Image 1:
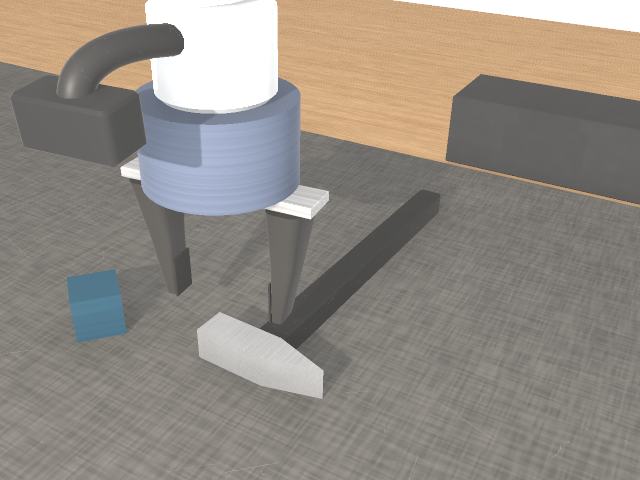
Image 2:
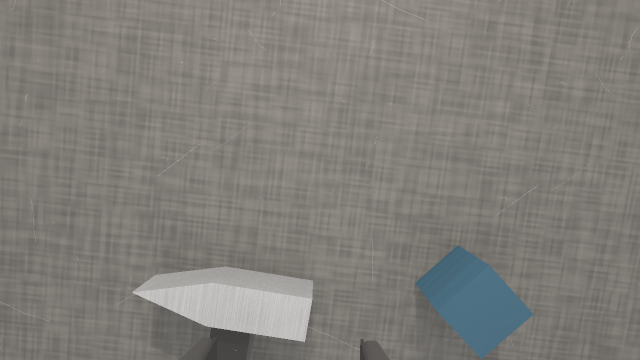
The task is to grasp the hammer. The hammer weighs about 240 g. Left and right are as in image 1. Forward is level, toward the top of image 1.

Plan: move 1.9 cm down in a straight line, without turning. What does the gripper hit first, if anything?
The hammer
